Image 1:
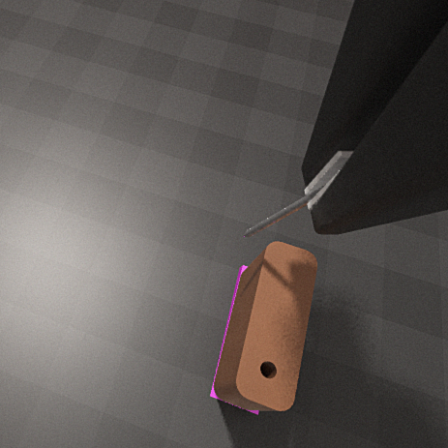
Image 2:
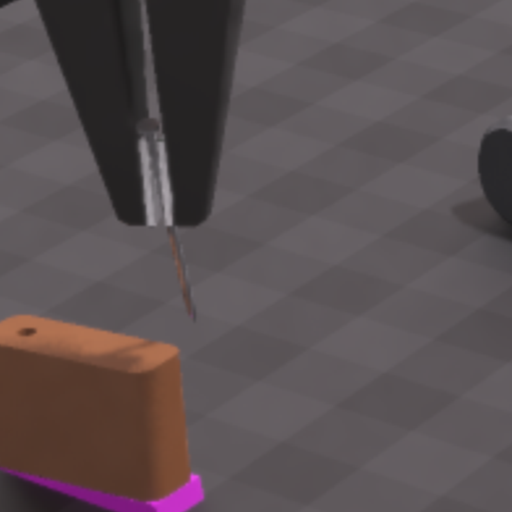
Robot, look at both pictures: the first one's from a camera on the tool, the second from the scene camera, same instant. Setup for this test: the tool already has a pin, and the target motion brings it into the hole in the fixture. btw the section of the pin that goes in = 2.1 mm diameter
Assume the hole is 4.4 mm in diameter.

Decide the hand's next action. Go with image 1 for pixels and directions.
Tilt the pin's rear end 18 deg left, pivoting on its tip. Move the pin 2.6 mm right and 37.1 mm down in the image. Then push it straight in.
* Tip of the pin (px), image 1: (243, 236)
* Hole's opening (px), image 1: (268, 369)
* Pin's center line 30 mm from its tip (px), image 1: (312, 196)
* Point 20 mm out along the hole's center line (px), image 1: (296, 363)
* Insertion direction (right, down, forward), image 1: [0.00, 0.44, 0.90]
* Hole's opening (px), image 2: (26, 332)
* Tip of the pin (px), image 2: (194, 322)
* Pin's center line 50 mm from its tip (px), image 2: (149, 133)
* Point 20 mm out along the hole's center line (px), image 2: (16, 244)
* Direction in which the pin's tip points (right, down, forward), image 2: [0.17, 0.73, 0.66]
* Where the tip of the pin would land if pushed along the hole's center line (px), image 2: (195, 332)
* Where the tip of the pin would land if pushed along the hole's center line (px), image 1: (241, 239)
